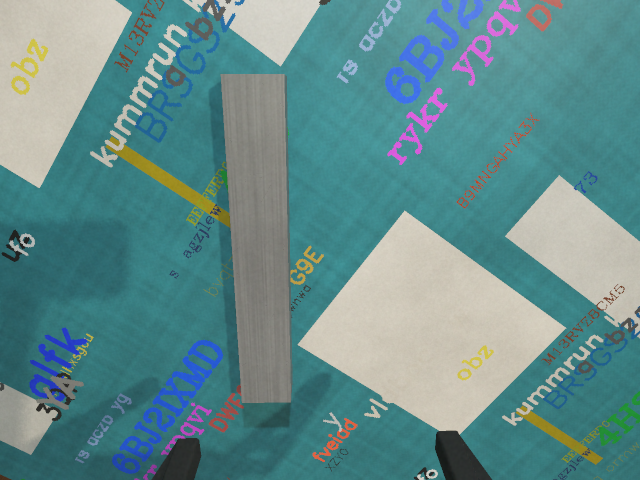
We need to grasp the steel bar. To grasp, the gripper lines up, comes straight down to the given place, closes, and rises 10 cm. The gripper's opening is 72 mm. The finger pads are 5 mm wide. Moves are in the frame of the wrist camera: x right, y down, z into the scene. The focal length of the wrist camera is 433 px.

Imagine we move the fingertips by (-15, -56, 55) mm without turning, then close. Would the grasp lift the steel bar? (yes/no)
yes

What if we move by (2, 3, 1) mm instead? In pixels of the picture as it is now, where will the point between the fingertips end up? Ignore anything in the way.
(324, 449)

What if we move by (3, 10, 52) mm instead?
(326, 410)

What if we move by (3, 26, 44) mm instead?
(327, 457)

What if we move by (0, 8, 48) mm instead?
(318, 407)

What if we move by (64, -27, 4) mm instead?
(522, 351)

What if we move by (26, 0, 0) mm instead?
(402, 443)

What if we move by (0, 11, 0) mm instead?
(318, 479)

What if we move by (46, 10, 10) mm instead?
(458, 458)
